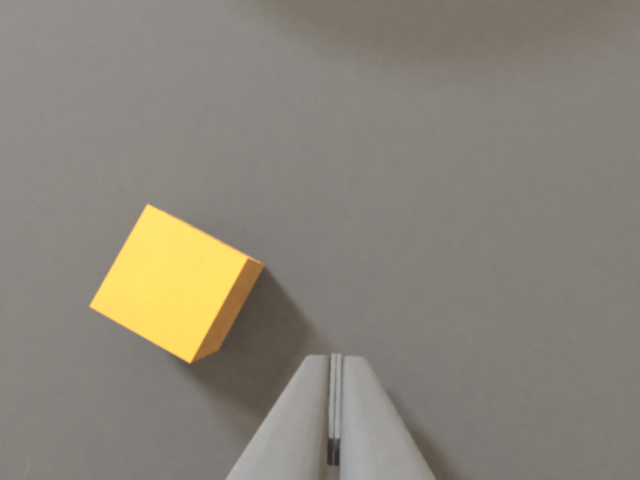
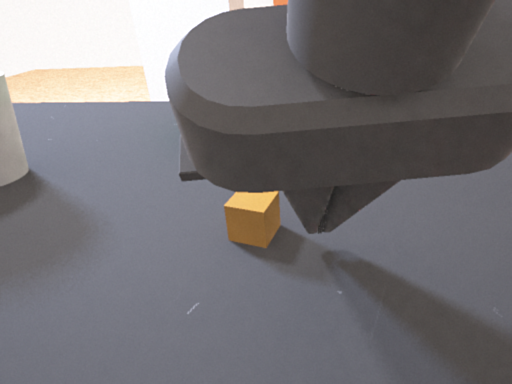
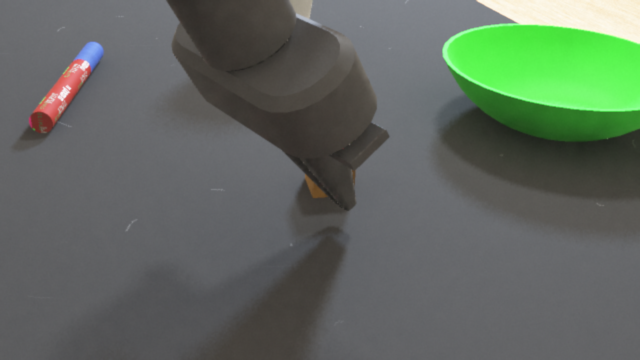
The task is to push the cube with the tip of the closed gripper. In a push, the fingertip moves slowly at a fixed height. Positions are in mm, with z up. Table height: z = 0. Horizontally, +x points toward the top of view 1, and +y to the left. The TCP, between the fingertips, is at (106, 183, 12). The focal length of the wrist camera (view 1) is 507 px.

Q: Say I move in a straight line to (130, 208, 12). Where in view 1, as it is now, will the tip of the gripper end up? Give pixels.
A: (235, 264)

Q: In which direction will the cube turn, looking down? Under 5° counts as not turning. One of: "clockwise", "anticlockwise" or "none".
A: anticlockwise

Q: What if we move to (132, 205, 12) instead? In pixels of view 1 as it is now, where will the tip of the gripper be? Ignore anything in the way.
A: (247, 253)
